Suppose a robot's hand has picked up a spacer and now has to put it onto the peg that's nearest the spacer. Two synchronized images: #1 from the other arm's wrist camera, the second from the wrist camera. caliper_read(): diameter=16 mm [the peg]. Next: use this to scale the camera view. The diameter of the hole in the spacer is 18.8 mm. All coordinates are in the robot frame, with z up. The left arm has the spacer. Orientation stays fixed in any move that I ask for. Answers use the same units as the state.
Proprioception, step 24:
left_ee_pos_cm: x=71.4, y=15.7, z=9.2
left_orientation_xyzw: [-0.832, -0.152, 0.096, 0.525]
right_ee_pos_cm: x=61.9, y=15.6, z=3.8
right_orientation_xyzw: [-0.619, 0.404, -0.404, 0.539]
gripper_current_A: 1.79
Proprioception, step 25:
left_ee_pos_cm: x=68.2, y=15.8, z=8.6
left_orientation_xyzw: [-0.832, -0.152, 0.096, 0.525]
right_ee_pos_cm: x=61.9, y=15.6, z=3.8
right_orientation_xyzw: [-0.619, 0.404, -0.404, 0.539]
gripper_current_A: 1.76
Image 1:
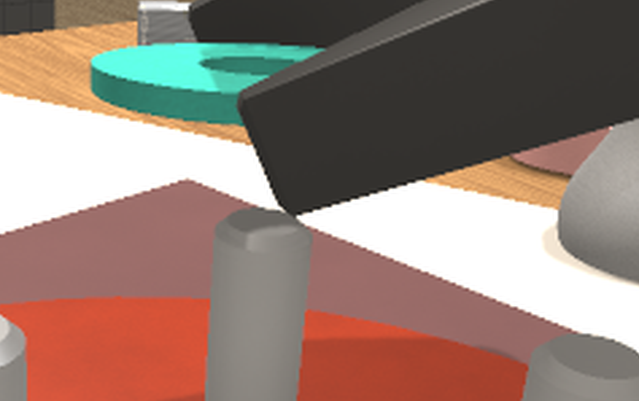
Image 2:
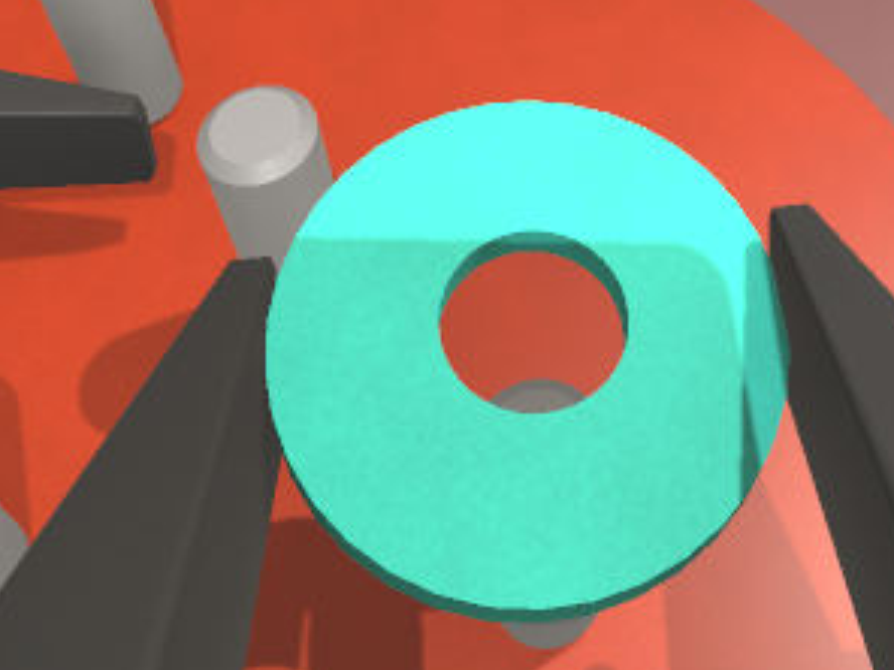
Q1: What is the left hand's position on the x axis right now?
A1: 68.2 cm
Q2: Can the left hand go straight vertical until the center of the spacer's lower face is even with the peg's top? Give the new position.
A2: x=68.2, y=15.8, z=6.5
